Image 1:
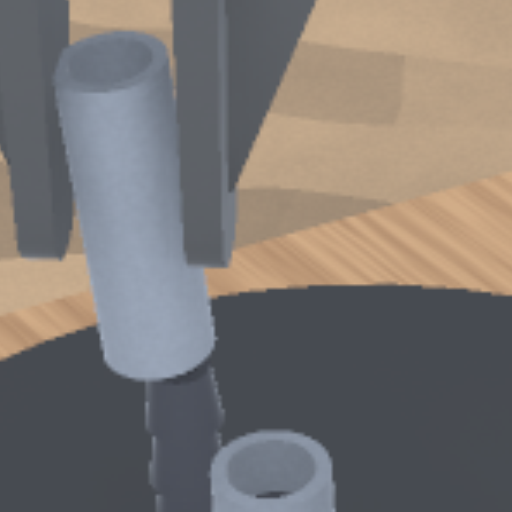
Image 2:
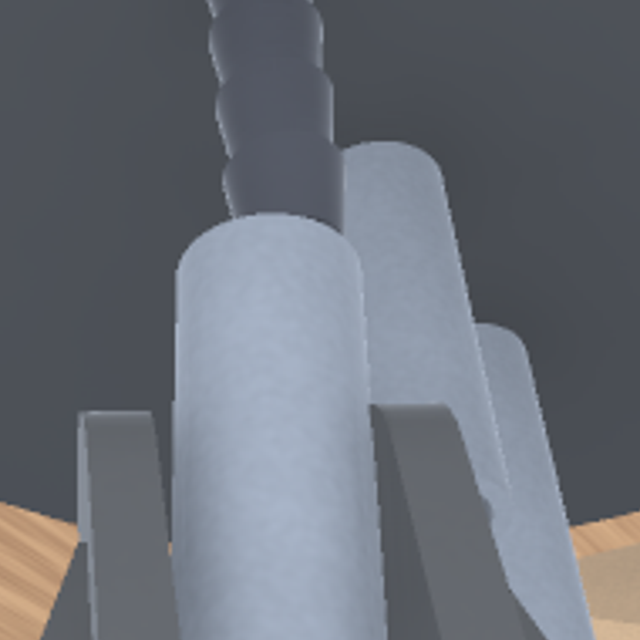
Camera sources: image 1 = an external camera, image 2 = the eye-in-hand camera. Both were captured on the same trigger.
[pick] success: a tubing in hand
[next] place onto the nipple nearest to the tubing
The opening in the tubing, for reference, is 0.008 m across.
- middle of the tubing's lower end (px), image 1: (160, 347)
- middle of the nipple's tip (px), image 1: (179, 365)
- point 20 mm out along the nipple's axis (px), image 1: (163, 188)
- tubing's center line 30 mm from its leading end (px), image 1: (112, 78)
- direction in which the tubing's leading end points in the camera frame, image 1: [0.13, 0.91, 0.41]
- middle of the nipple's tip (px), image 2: (294, 250)
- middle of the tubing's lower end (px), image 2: (268, 274)
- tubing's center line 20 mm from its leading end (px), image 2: (274, 559)
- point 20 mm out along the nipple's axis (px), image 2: (331, 528)
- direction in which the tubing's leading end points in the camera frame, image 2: [0.10, -0.78, 0.62]
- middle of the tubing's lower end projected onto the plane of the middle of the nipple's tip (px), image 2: (265, 250)
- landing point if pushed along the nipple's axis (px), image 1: (161, 364)

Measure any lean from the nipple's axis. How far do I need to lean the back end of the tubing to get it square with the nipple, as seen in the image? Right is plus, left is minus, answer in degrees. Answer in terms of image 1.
3.9°

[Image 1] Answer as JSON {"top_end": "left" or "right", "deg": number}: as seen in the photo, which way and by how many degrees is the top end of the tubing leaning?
{"top_end": "left", "deg": 3.9}

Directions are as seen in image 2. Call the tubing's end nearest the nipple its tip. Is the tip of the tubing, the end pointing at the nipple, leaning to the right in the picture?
Yes
